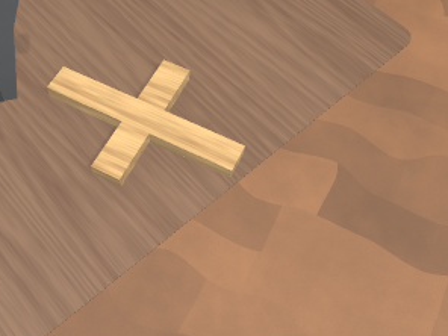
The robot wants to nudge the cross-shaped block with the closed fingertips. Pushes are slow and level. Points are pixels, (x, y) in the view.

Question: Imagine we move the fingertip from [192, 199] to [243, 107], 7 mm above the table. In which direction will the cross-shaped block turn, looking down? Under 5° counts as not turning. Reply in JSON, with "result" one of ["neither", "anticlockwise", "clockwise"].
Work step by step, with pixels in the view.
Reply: In the view, it goes mostly up.
The center of mass is at [143, 120].
The push's line passes right of the center of mass.
Pushing up, right of the center of mass, turns it counterclockwise.
Answer: {"result": "anticlockwise"}
